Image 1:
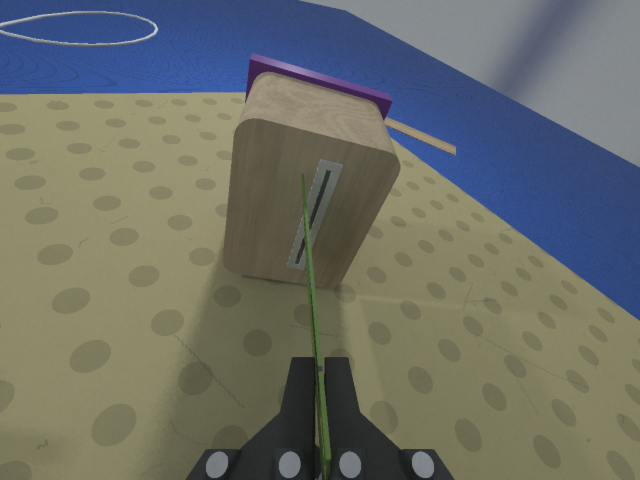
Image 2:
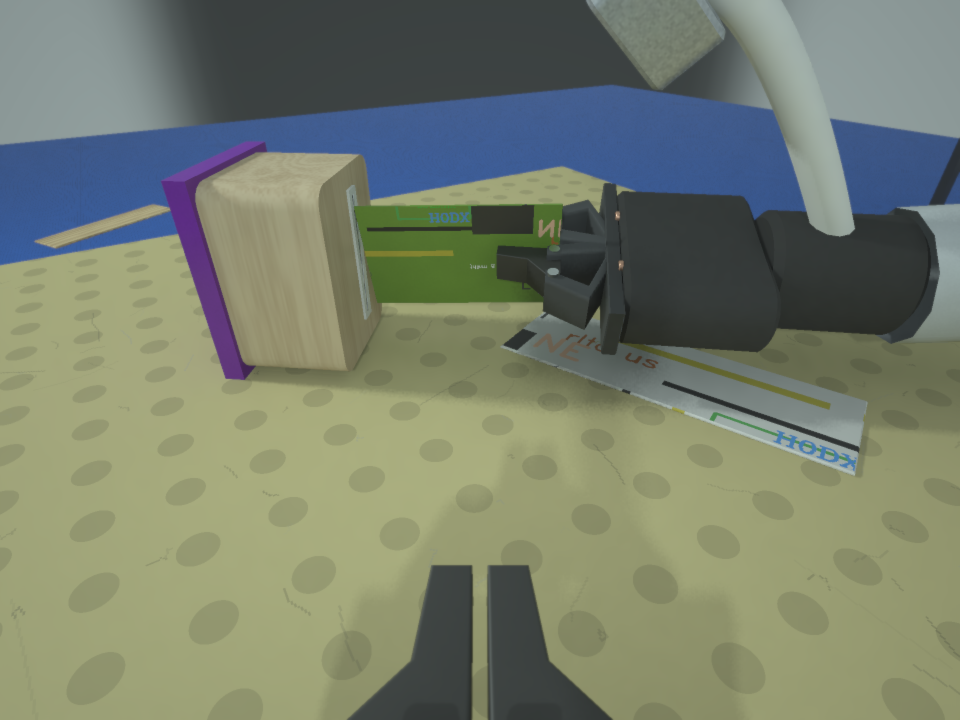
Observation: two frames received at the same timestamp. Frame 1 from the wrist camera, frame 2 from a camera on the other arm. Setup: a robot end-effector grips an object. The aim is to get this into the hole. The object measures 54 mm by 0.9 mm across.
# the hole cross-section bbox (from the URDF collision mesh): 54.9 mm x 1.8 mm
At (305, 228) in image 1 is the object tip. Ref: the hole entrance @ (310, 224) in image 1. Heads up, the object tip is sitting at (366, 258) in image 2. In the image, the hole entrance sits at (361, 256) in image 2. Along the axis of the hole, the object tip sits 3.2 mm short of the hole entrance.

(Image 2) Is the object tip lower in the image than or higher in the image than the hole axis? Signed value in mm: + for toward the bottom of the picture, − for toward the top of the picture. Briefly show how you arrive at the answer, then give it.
Tip at (366, 258), hole at (361, 256)
Gap along the axis ≈ 3.2 mm
Pushed straight in, it lands at (359, 258)
Its miss has a component of 2.2 px toward the bottom of the picture
Scale that way ≈ 2.24 px/mm
Offset = 2.2 / 2.24 = 1.0 mm
=> 1.0
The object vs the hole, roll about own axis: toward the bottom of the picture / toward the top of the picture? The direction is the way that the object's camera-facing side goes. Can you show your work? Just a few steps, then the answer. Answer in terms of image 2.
Across its tip, its midline runs from (354, 209) to (376, 300)
Matched to the hole, that would run from (357, 201) to (374, 308)
So it's rolled about 16° toward the bottom of the picture
=> Down
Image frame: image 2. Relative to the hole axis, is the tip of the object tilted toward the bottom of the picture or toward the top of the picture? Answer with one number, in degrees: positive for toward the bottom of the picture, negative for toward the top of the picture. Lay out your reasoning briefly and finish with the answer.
Tip at (366, 258)
50 mm back along its center line: (477, 257)
If it were straight, that would be at (476, 262)
The difference has a component of 5.1 px toward the top of the picture
At about 2.29 px/mm, that's 5.1 / 2.29 = 2.2 mm
Its tail end leans asin(2.2 / 50) = 3° that way, so its tip points toward the bottom of the picture
=> 3
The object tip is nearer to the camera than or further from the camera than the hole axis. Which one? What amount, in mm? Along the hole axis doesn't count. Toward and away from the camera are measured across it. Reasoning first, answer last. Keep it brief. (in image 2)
Image 2: tip at (366, 258), hole at (361, 256)
Image 1: tip at (305, 228), hole at (310, 224)
Let g be the gap along the axis, d the offset away from image 2's camera, and s the offset downward in image 2
s ≈ 1.0 mm
In image 2 it looks 2.3 mm out along the axis: 0.95 g + 0.31 d = 2.3
In image 1 it looks -2.3 mm across the axis (right is positive): 0.79 d - 0.62 s = -2.3
Solving: g = 3.1 mm, d = -2.1 mm
=> Nearer, 2.1 mm
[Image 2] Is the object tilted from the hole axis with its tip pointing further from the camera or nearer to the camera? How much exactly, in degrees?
Nearer, 3°
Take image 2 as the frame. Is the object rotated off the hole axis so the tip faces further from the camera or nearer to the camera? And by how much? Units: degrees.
Nearer, 3°
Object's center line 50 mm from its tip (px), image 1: (314, 337)
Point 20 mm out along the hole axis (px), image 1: (310, 259)
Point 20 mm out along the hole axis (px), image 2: (404, 257)
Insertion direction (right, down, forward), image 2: [-0.99, -0.06, 0.09]
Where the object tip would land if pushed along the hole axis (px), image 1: (305, 223)
